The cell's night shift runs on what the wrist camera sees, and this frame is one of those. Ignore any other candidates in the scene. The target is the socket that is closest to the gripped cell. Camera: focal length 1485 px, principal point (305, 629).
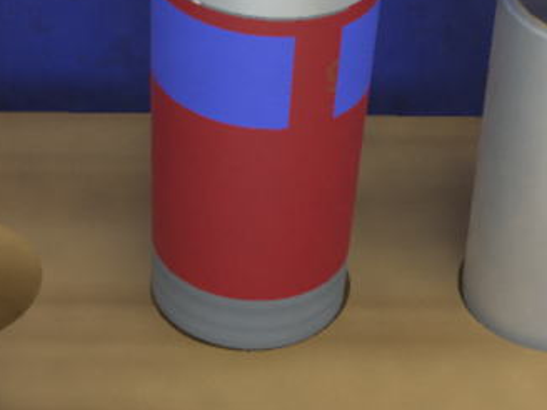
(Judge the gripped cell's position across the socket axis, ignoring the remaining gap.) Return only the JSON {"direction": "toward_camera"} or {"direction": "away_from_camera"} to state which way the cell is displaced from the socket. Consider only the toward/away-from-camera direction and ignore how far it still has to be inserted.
{"direction": "toward_camera"}
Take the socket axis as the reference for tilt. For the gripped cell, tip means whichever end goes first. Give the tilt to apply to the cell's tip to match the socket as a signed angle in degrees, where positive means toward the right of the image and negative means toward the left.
+4°
